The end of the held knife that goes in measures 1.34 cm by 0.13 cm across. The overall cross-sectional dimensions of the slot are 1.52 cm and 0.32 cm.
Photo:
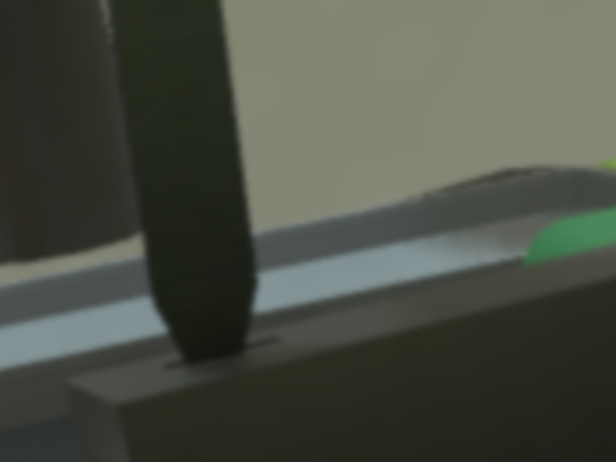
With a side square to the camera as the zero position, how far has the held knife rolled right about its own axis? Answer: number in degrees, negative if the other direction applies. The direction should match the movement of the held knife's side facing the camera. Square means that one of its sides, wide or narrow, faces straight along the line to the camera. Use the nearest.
24
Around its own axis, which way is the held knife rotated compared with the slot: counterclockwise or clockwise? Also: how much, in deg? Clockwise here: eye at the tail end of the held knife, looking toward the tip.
4 degrees counterclockwise
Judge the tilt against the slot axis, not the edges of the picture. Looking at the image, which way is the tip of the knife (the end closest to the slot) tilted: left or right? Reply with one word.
left
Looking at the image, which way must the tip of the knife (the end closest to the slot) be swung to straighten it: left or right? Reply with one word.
right
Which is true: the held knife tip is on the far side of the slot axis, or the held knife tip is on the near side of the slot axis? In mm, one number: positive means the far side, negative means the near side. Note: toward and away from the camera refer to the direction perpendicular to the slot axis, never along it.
-5
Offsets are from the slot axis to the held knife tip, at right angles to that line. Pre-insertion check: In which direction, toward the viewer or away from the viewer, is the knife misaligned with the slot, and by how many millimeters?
Toward the viewer, 5 mm
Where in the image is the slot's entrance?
(222, 352)
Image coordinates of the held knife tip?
(215, 359)
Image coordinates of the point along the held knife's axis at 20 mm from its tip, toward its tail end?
(191, 190)
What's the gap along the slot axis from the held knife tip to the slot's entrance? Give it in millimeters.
0 mm
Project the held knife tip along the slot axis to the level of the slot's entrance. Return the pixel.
(215, 362)
